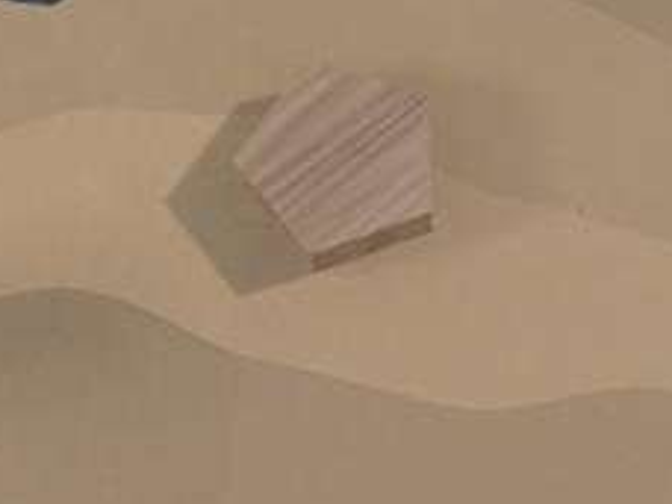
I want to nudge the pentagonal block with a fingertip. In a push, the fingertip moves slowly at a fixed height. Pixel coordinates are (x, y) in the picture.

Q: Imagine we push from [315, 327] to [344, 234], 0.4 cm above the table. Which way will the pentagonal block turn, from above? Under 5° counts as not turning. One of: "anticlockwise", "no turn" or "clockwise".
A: no turn
